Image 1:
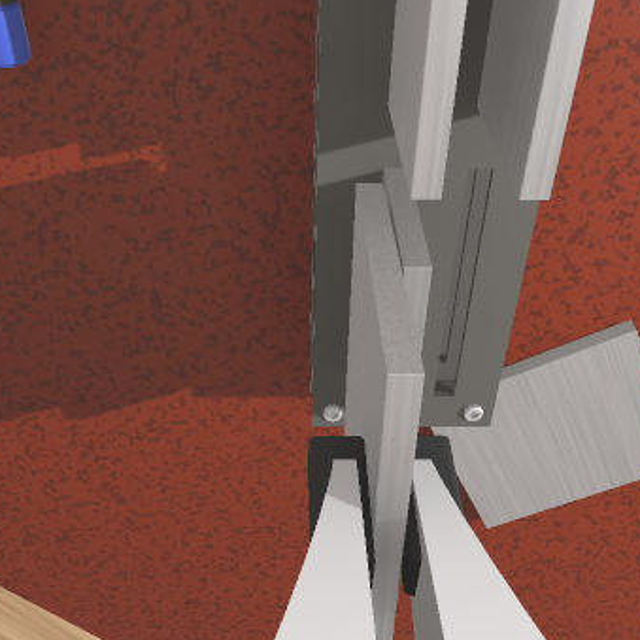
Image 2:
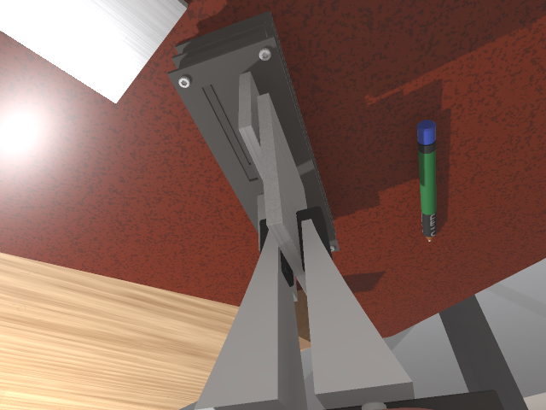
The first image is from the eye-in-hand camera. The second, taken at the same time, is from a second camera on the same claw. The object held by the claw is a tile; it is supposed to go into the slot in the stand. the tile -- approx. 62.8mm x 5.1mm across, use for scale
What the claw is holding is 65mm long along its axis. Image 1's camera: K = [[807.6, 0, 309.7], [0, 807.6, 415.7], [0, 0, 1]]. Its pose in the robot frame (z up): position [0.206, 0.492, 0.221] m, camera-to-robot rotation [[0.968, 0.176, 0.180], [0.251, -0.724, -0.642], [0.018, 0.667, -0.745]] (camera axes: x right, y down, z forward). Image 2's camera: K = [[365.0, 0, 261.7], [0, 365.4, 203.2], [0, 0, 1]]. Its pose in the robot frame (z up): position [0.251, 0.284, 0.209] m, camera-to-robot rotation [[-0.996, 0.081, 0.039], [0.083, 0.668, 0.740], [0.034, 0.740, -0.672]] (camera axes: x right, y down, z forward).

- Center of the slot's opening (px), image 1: [460, 295]
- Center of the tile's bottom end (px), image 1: [360, 319]
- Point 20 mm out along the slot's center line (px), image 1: [474, 345]
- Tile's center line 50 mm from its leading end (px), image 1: [380, 471]
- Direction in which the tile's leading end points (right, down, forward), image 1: [-0.02, -0.62, 0.79]
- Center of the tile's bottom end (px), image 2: [283, 147]
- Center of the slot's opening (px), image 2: [233, 138]
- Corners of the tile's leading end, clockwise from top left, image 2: [256, 96], [268, 92], [303, 186], [294, 189]
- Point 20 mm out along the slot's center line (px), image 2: [232, 165]
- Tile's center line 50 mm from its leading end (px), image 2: [294, 235]
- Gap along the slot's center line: 14.1 mm
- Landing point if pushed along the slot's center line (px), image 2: [281, 129]
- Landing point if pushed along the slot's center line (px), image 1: [357, 284]
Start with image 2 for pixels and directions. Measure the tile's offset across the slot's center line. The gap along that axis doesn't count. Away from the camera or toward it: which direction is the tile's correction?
Away from the camera.
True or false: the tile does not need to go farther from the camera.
False
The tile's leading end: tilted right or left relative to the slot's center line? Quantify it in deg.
Left, 1°
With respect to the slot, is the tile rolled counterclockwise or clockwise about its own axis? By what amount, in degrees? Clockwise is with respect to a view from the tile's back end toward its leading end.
0°
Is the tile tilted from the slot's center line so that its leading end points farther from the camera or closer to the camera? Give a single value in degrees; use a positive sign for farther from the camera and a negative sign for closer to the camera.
-3
